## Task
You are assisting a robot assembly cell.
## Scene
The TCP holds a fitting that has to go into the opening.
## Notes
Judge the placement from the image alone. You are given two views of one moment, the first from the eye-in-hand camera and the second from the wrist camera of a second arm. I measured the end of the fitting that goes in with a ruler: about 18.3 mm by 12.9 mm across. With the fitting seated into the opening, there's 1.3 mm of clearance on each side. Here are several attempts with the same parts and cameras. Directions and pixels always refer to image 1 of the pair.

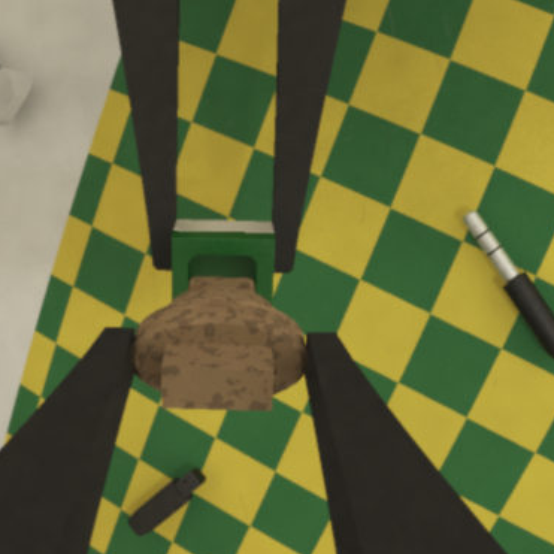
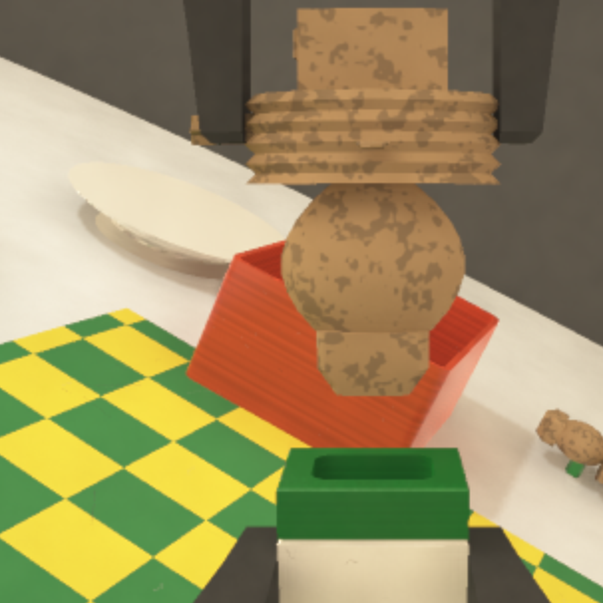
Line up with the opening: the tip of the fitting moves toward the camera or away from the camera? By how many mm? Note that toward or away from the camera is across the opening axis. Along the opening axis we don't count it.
0 mm
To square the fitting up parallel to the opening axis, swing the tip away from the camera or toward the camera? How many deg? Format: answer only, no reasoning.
0 deg
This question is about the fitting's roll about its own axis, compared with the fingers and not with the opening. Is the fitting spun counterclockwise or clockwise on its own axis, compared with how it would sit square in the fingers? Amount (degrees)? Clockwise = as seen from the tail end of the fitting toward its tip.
0 deg
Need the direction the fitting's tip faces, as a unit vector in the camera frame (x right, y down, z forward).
[0.01, -0.33, 0.94]
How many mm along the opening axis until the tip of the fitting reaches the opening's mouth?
13 mm

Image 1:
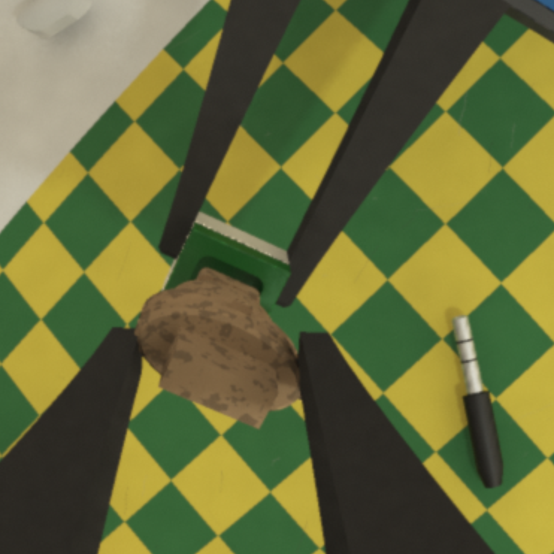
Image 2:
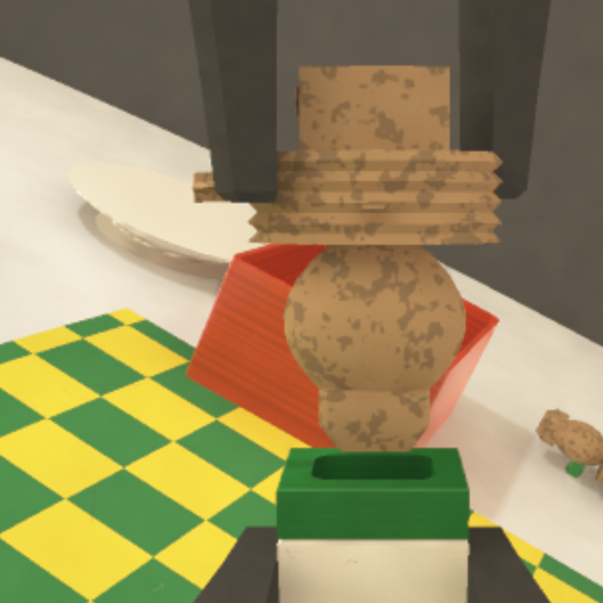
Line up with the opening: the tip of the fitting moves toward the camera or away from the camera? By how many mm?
0 mm
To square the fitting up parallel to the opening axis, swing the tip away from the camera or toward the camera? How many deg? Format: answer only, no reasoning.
0 deg
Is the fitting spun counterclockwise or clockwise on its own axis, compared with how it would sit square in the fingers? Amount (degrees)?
24 deg clockwise
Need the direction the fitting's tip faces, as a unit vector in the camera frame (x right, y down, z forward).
[0.02, -0.34, 0.94]
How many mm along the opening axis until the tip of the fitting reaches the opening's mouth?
4 mm

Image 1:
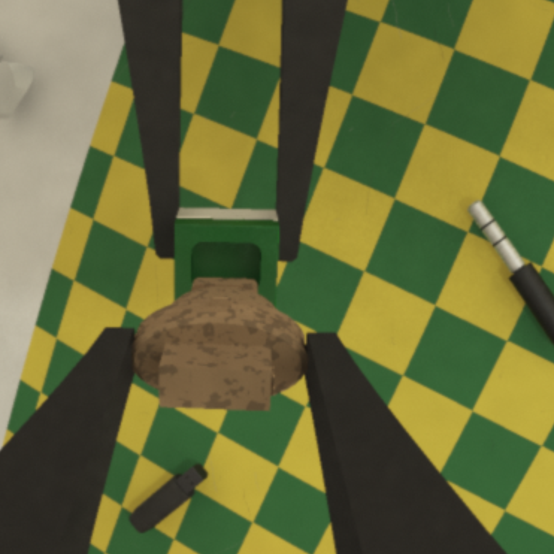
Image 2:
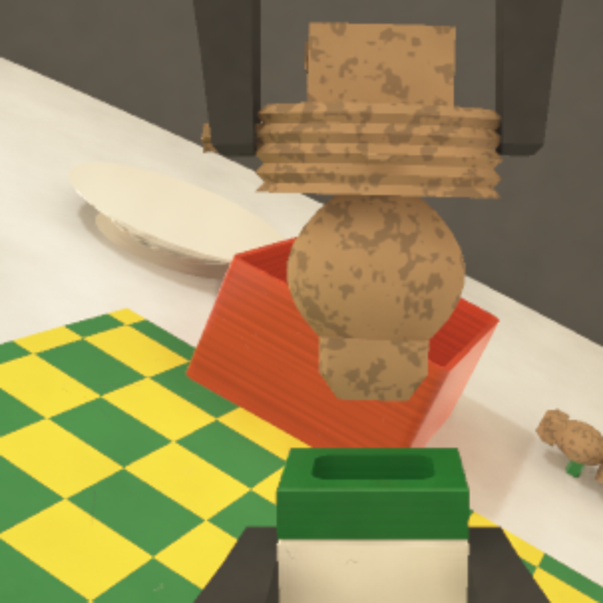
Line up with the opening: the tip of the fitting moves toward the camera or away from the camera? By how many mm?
5 mm toward
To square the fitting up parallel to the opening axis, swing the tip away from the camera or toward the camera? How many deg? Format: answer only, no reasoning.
0 deg
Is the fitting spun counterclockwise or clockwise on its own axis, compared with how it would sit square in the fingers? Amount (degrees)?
0 deg
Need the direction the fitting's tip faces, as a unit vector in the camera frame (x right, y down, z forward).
[0.04, -0.32, 0.95]
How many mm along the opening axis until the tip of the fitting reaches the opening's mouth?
12 mm

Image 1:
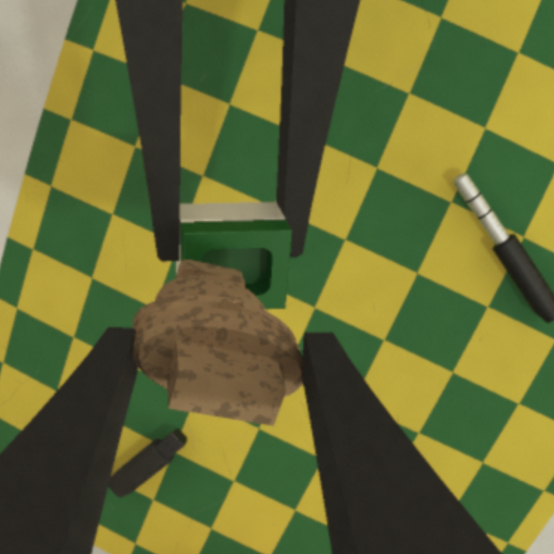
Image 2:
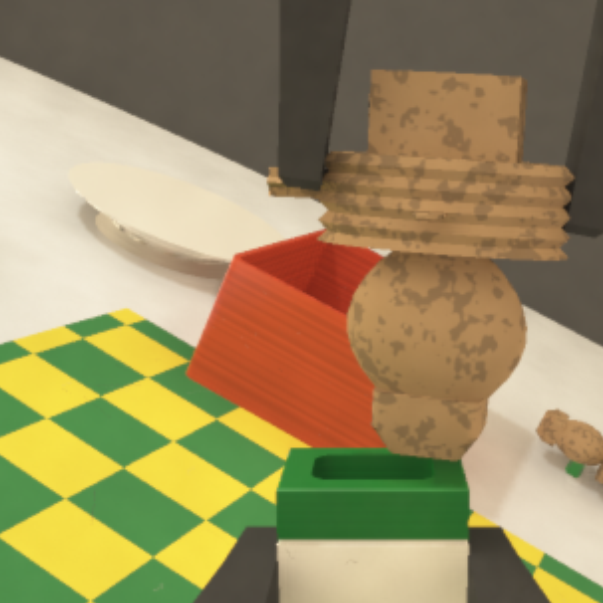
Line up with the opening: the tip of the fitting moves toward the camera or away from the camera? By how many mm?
3 mm away
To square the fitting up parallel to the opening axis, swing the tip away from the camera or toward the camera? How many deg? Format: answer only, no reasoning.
3 deg toward
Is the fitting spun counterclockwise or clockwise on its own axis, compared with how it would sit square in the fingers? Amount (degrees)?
14 deg clockwise
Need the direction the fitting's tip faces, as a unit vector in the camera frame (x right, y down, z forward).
[-0.09, -0.43, 0.90]
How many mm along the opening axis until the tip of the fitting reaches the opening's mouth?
3 mm

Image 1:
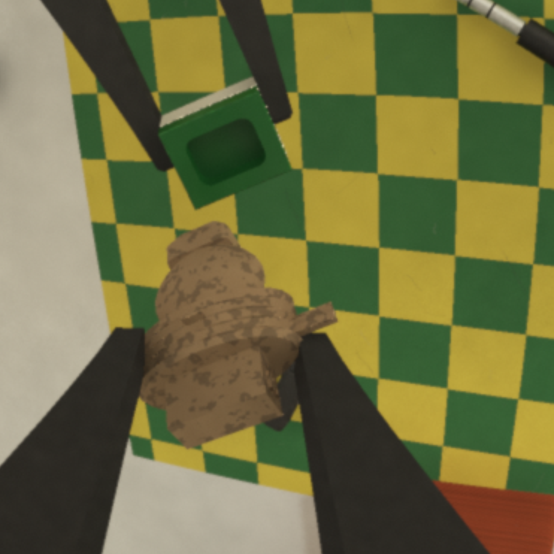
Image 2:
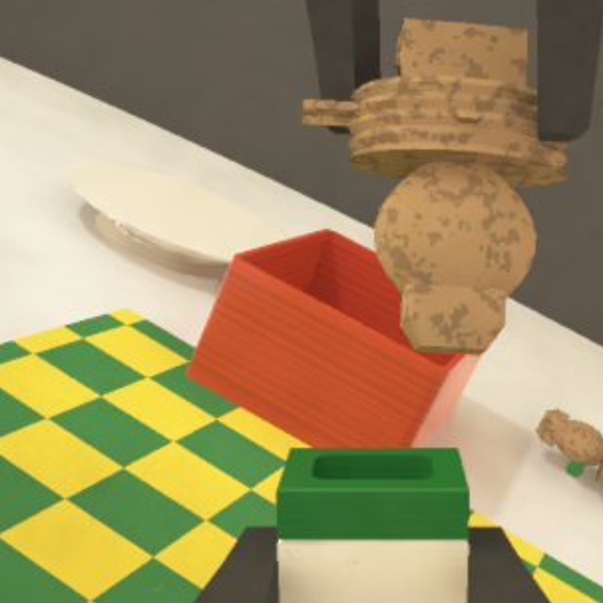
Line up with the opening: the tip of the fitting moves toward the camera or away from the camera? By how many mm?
19 mm toward
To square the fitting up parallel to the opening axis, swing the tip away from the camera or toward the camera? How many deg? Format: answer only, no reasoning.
17 deg away
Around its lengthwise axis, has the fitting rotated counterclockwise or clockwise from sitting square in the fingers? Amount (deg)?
26 deg counterclockwise
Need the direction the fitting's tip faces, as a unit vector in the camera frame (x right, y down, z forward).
[-0.09, -0.69, 0.72]
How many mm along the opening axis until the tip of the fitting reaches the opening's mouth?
18 mm
